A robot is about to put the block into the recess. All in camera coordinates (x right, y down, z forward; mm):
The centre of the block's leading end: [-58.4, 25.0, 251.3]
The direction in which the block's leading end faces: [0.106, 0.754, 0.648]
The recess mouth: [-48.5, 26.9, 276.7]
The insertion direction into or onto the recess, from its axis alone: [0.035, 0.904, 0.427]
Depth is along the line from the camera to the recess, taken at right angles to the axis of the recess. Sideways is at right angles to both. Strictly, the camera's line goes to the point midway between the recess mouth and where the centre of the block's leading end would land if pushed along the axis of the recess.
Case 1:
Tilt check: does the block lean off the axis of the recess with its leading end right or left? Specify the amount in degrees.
8 degrees right

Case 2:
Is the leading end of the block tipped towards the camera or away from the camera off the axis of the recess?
away

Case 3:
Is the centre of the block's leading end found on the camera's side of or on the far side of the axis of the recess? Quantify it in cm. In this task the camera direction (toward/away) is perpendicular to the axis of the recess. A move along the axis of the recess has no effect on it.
1.92 cm to the camera's side

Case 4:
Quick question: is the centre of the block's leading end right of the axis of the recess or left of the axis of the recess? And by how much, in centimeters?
1.47 cm left
